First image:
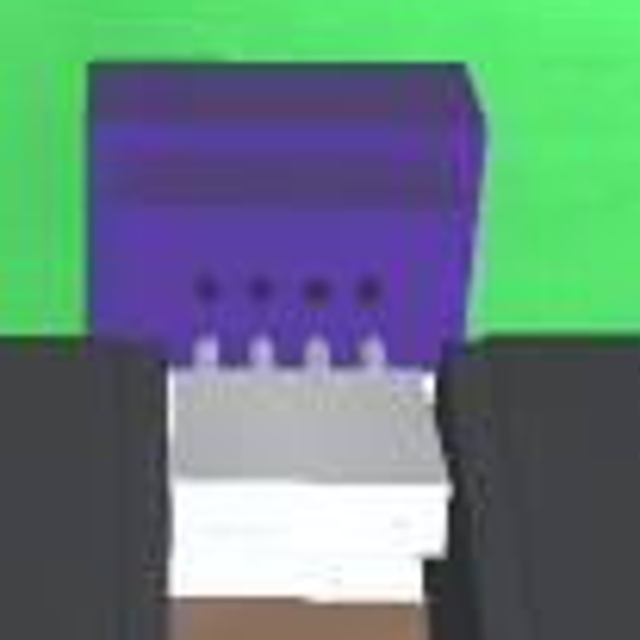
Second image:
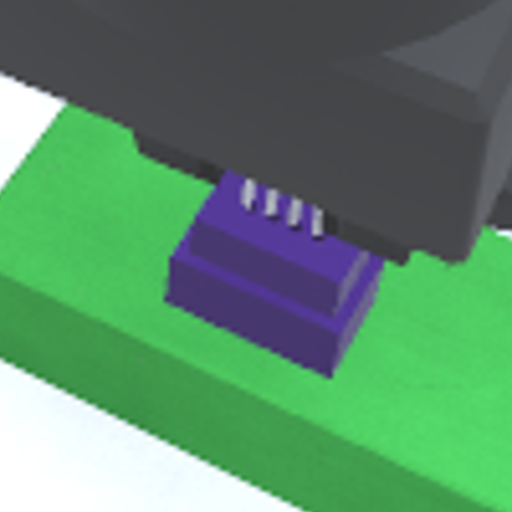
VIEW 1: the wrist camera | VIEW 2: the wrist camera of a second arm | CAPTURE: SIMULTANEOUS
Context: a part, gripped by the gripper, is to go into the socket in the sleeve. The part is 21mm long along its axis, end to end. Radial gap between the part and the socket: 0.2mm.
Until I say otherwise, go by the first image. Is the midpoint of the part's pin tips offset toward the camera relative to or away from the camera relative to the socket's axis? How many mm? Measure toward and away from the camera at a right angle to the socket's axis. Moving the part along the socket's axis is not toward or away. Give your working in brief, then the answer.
The first image: tip at (289, 348), socket at (287, 292)
The second image: tip at (281, 217), socket at (284, 221)
Let g be the gap along the axis, d the offset away from the first image's camera, and s the offset to the right in the first image
s ≈ -0.3 mm
In the first image it looks 3.6 mm out along the axis: 0.48 g + 0.88 d = 3.6
In the second image it looks 0.4 mm out along the axis: 0.64 g - 0.77 d - 0.1 s = 0.4
Solving: g = 3.3 mm, d = 2.3 mm
Final answer: 2.3 mm away

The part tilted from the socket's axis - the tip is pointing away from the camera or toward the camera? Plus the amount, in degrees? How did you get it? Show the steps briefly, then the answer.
If it were straight, the part would be seen about 31° from end-on
It's seen about 26° from end-on
Its back end leans 31 - 26 = 5° toward the camera, so its tip points away from the camera
Final answer: 5 degrees away

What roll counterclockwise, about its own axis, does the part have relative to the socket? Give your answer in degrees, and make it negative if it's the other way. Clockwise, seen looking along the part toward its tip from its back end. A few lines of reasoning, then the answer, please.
Across its tip, its midline runs from (197, 348) to (381, 348)
Matched to the socket, that would run from (197, 346) to (381, 350)
So it's rolled about 1° counterclockwise
Final answer: 1

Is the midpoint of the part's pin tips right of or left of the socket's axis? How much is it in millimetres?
0.3 mm left
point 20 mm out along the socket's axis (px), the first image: (308, 464)
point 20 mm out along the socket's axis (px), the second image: (302, 129)
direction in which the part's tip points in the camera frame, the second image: [-0.01, 0.75, 0.66]
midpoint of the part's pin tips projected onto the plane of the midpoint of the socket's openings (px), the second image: (278, 232)
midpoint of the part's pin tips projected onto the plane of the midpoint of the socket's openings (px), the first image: (286, 322)

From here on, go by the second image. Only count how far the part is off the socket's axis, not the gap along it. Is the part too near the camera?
Yes

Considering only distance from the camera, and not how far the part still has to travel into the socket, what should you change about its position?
Move it farther from the camera
